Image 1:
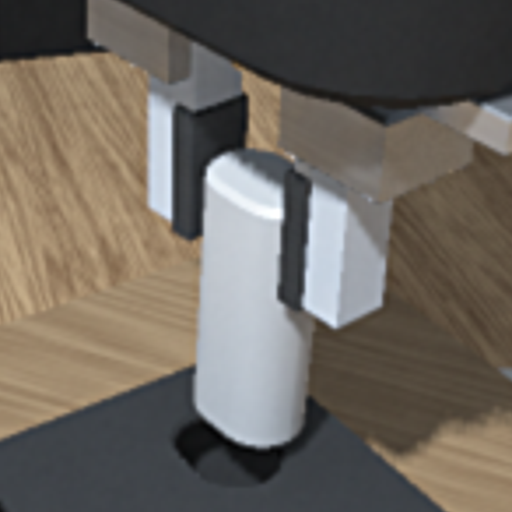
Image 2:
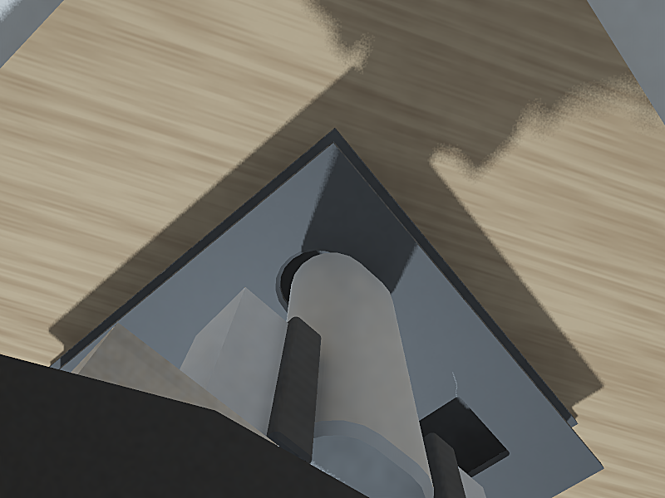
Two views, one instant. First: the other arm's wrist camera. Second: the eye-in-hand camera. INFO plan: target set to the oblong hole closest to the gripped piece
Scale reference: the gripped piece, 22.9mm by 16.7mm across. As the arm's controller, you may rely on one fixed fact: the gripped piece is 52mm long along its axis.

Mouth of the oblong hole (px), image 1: (227, 446)
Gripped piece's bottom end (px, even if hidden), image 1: (248, 413)
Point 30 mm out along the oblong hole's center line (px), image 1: (232, 316)
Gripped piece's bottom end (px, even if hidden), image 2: (342, 296)
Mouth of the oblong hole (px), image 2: (326, 297)
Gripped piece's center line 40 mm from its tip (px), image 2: (348, 427)
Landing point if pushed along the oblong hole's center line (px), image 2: (342, 284)
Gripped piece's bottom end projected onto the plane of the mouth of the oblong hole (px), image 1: (247, 437)
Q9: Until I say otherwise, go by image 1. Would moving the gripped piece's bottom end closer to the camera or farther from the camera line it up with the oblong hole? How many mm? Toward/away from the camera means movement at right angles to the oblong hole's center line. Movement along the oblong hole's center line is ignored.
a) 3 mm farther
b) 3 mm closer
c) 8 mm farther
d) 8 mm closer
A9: b
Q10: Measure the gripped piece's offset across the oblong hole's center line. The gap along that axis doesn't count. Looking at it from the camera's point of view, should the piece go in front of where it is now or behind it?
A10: front
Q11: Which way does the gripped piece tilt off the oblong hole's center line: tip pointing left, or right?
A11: Left
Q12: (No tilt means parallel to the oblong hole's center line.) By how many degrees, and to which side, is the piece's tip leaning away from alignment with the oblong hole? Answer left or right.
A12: 2 degrees, left
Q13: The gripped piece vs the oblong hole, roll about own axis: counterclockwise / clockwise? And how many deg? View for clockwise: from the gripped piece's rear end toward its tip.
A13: Counterclockwise, 6 degrees
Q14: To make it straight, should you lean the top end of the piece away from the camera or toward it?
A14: away
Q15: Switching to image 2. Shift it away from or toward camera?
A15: Away
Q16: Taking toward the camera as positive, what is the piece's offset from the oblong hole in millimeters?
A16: 3 mm
